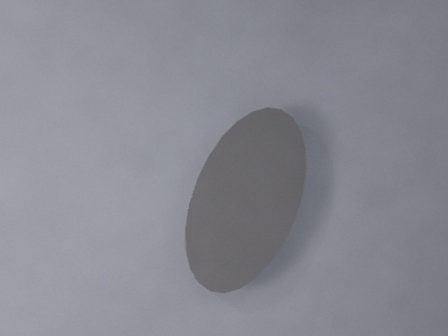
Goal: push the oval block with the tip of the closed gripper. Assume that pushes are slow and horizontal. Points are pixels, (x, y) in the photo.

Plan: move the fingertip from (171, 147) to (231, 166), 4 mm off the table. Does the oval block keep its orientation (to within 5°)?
No.
